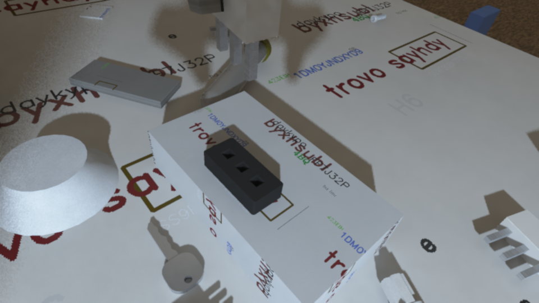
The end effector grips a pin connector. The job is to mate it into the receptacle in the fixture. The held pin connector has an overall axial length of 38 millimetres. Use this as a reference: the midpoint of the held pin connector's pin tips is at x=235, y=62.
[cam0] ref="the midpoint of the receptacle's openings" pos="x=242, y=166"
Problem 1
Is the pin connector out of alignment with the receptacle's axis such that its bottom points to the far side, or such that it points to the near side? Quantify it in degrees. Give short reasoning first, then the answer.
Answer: If it were straight, the pin connector would be seen about 60° from end-on
It's seen about 58° from end-on
Its upper end leans 60 - 58 = 2° to the near side, so its bottom points to the far side
=> Far side, 2°
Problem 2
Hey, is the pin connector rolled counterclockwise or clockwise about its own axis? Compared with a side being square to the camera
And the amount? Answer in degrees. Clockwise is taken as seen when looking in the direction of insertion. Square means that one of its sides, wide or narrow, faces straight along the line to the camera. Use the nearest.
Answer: Counterclockwise, 29°
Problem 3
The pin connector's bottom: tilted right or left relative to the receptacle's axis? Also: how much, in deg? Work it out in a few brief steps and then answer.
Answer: Bottom at x=235, y=62
20 mm back along its center line: x=235, y=14
If it were straight, that would be at x=237, y=13
The difference has a component of 1.4 px left
At about 2.75 px/mm, that's 1.4 / 2.75 = 0.5 mm
Its upper end leans asin(0.5 / 20) = 1° that way, so its bottom points right
=> Right, 1°
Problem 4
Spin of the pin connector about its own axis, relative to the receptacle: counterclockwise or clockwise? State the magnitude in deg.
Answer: Clockwise, 9°
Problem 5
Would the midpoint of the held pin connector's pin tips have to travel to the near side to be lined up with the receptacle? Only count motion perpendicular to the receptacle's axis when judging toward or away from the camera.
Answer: Yes
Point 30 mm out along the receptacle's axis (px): x=245, y=123
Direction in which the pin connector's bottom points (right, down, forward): [-0.08, 0.69, 0.72]
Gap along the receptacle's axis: 59.2 mm
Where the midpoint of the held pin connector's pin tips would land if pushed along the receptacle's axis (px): x=232, y=161
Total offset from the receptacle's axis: 6.3 mm
